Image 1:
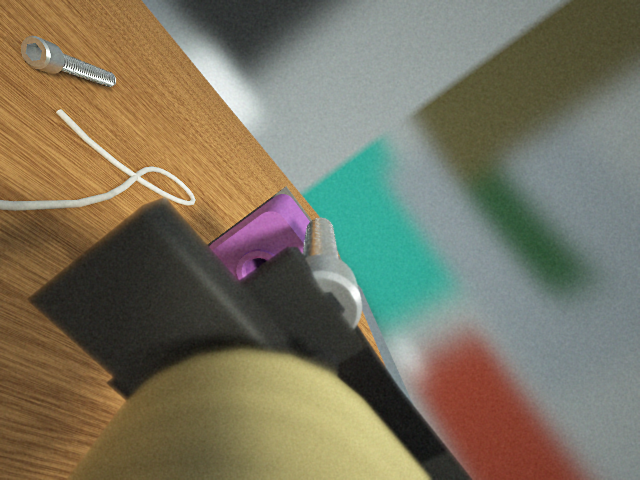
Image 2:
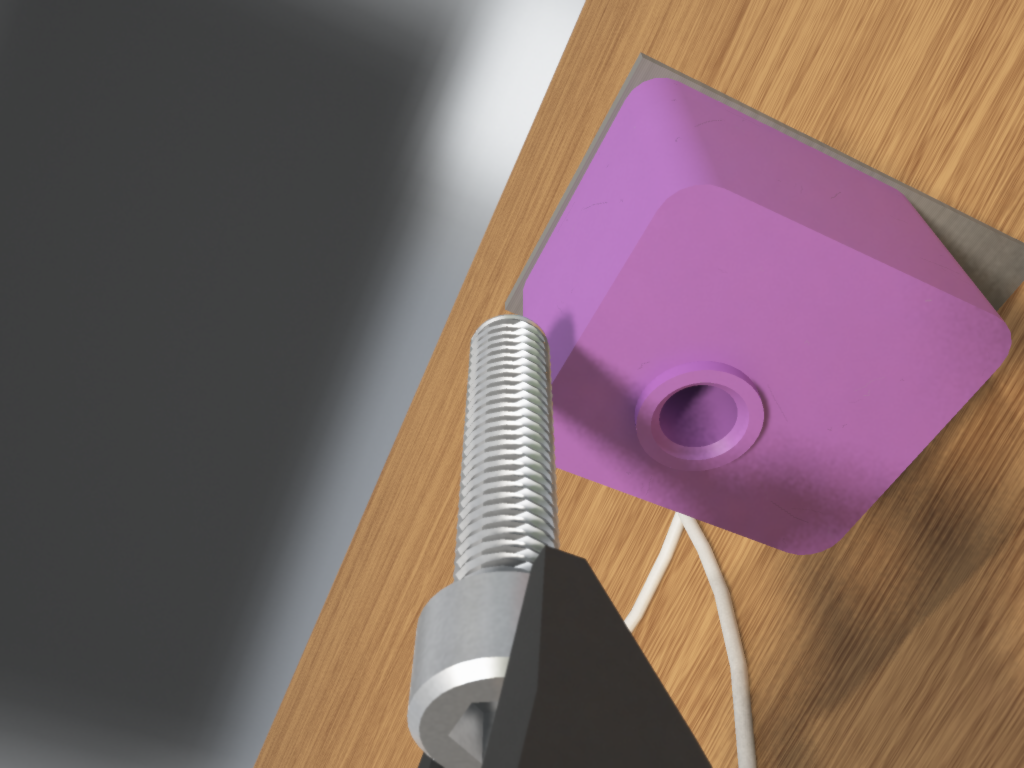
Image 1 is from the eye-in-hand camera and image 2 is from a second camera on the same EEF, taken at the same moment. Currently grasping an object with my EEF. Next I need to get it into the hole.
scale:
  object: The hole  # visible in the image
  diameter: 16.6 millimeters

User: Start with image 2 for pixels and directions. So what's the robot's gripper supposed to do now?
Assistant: Move the object 36 mm right and 26 mm away from the camera. Then push it straight in.
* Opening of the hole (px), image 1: (259, 272)
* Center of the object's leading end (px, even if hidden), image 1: (319, 230)
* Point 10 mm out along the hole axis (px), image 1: (255, 279)
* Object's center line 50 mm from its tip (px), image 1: (320, 263)
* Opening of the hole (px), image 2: (699, 422)
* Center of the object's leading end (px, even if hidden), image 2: (509, 346)
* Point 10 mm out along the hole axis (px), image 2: (707, 452)
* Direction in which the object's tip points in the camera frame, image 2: [0.00, -0.57, 0.82]
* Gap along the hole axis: 0 mm
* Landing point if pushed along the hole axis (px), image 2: (509, 345)
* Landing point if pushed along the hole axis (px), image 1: (319, 230)

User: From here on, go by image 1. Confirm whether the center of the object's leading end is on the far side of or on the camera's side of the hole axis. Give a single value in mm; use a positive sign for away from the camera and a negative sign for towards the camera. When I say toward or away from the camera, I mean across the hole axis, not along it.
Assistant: -35

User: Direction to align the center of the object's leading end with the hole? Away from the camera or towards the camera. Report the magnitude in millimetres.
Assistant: Away, 35 mm
